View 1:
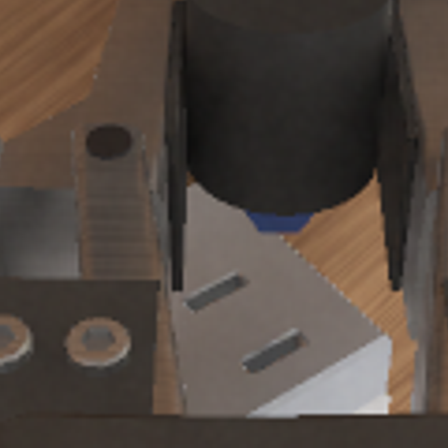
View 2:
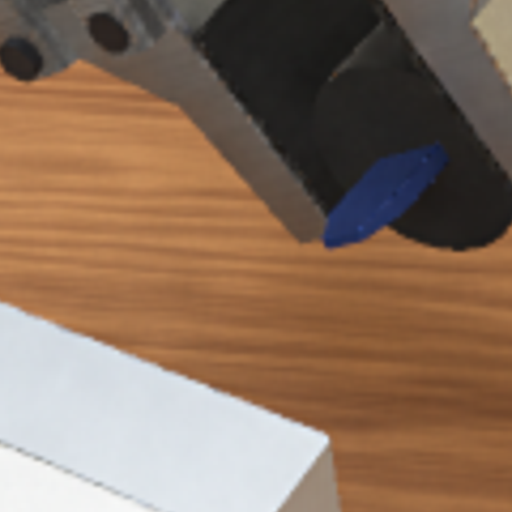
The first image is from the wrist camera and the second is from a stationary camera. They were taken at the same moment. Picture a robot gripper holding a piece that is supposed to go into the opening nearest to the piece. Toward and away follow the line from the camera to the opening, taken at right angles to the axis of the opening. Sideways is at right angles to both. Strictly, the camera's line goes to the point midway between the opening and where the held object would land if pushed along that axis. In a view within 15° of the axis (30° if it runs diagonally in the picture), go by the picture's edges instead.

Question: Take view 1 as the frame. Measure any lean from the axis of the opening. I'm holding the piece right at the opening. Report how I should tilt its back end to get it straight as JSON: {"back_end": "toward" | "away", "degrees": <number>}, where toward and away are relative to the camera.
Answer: {"back_end": "toward", "degrees": 3}
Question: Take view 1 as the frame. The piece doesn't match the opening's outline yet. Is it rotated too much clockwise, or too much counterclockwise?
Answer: It's rotated too much clockwise.
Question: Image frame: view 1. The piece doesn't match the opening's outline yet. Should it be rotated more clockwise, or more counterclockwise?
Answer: It should be rotated more counterclockwise.
